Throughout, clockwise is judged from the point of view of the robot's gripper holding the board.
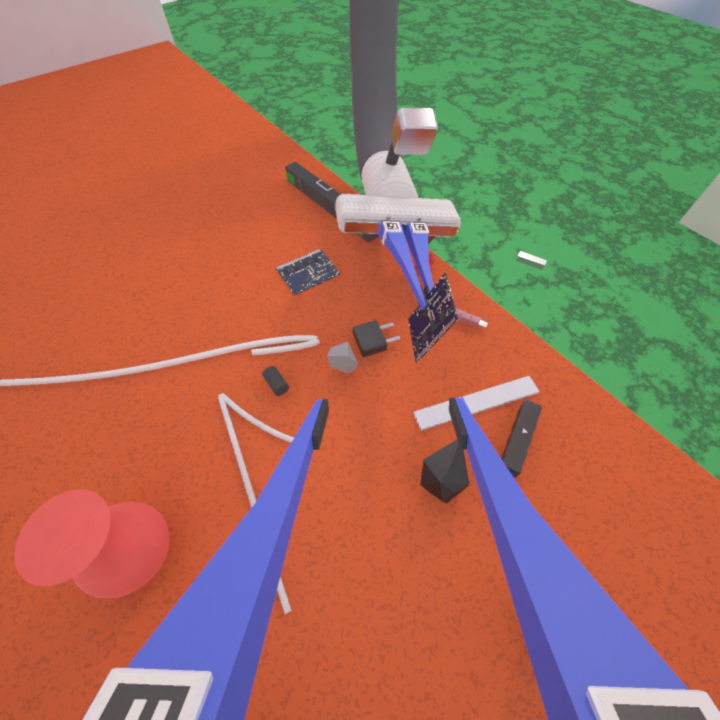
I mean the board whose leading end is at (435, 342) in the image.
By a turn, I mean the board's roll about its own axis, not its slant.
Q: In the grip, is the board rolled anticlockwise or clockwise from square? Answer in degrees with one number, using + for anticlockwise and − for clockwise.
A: 15

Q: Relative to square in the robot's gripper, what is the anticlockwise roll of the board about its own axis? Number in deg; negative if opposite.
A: 15
